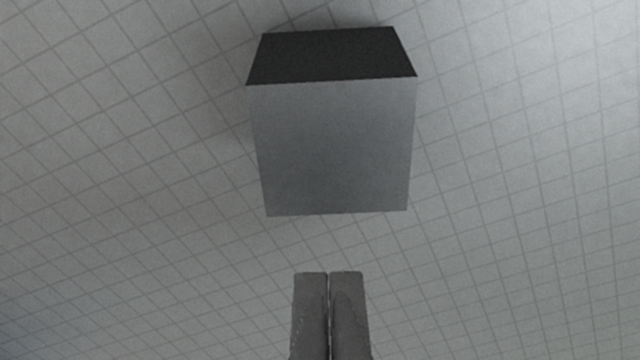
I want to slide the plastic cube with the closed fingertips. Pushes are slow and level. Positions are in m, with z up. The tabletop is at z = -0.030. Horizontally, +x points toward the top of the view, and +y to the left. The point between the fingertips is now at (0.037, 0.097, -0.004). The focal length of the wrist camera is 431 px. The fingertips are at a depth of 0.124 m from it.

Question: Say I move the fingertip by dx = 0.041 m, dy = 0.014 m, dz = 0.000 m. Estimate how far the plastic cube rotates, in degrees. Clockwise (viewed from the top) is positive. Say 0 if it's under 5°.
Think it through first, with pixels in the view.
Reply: The push goes from (328, 287) to (270, 169).
In the view, it goes mostly up.
The center of mass is at (331, 118). Projected to the push's height, it's at (333, 139).
The push's line passes left of the center of mass.
Pushing up, left of the center of mass, turns it clockwise.
Answer: 26

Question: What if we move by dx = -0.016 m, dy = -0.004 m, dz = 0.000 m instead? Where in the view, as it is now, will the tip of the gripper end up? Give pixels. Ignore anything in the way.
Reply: (341, 323)

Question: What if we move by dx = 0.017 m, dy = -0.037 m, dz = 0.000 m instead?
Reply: (470, 243)
